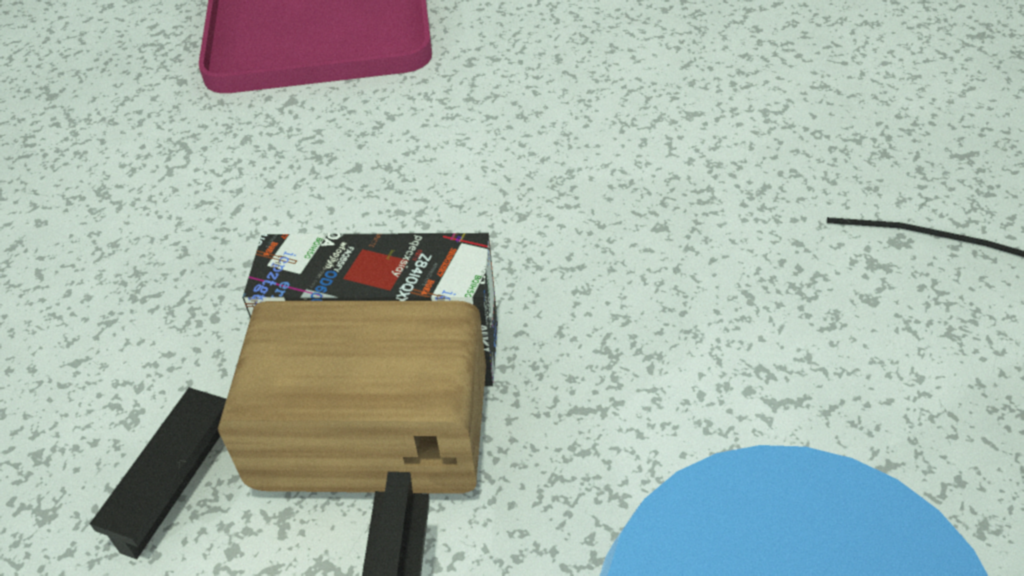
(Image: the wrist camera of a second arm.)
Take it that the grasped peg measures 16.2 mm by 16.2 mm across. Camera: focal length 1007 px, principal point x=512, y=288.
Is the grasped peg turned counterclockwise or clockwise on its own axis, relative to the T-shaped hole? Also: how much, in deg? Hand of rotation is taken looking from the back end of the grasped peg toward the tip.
Clockwise, 3.6°
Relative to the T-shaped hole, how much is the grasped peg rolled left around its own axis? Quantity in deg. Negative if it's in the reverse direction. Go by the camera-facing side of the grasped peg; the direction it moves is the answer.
-3.6
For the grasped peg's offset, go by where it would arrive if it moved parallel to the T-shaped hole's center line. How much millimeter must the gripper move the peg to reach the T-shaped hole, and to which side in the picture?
6.7 mm to the right
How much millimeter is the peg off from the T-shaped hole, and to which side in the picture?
6.7 mm to the left
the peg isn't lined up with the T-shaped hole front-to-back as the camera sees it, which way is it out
back, away from the camera
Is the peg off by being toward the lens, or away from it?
Away from the lens, 2.1 mm.
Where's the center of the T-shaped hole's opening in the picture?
x=428, y=451
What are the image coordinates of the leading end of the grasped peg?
x=401, y=486
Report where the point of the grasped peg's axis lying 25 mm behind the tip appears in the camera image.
x=390, y=563
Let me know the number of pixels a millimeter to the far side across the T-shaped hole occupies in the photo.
1.8
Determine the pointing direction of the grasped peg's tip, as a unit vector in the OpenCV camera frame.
[0.05, -0.74, 0.67]
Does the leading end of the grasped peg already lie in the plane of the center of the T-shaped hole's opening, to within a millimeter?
No
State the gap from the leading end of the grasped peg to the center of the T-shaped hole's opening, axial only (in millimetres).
11.9 mm
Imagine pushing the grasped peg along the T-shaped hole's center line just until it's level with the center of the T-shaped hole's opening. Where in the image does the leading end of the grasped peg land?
x=405, y=452
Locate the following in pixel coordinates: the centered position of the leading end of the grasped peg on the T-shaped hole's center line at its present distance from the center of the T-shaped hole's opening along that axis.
x=424, y=485
